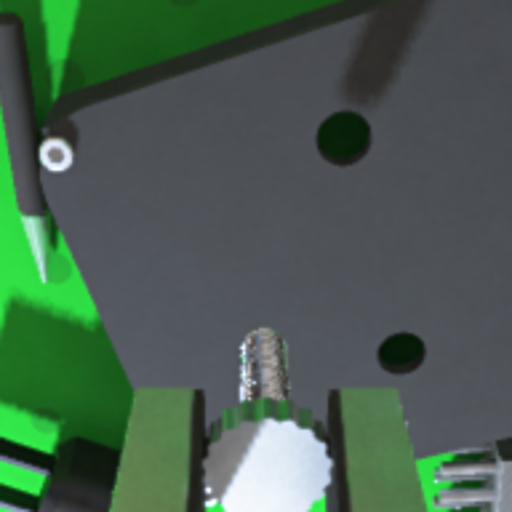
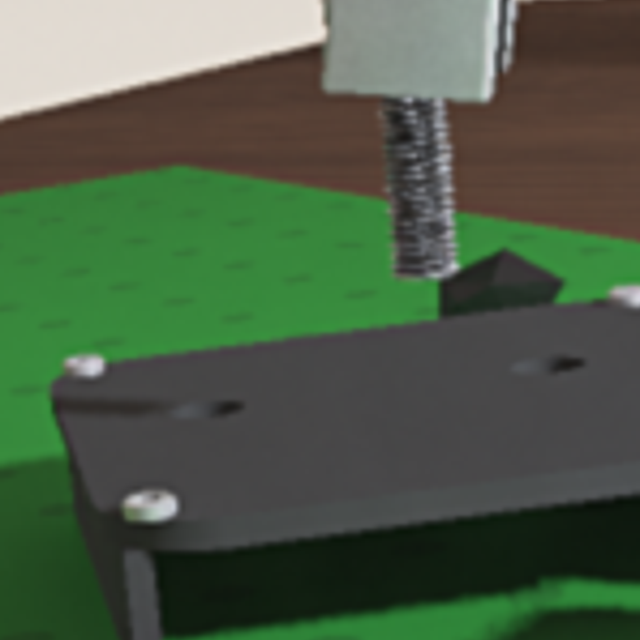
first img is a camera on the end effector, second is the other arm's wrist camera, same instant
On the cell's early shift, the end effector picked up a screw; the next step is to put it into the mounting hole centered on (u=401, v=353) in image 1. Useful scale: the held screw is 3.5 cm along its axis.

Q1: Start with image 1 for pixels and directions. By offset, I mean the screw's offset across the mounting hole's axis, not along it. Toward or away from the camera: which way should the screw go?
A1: Away from the camera
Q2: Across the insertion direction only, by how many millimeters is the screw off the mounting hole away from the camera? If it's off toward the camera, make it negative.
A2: -16.2 mm
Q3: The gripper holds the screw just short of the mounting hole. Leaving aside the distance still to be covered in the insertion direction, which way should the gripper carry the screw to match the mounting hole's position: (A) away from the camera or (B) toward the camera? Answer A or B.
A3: A
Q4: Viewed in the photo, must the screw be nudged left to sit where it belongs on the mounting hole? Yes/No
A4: No
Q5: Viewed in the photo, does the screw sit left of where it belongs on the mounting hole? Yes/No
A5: Yes
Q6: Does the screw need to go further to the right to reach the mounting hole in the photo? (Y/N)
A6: Y
